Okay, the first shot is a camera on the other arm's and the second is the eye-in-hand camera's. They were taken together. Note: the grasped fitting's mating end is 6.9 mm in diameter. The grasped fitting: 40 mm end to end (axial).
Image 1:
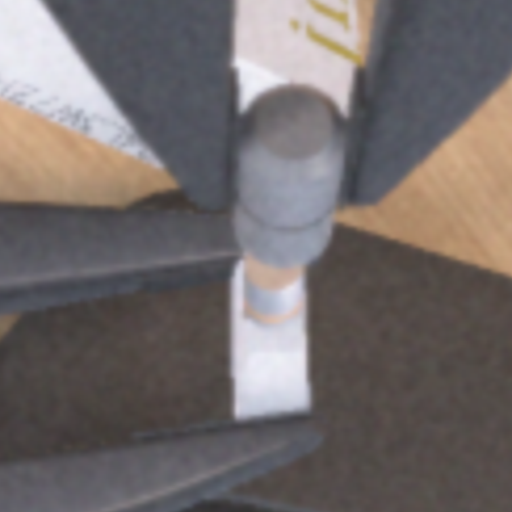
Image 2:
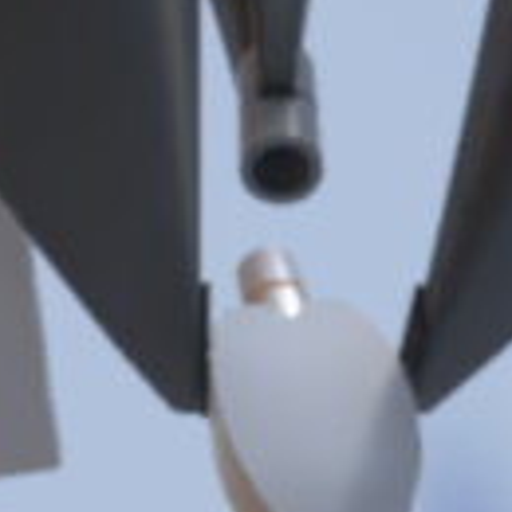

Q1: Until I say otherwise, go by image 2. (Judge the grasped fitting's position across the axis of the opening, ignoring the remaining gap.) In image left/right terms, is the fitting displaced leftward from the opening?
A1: Yes
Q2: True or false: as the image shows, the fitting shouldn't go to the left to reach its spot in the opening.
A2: True
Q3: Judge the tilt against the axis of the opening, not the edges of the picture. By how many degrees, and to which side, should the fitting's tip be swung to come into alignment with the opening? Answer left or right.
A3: 9 degrees, right
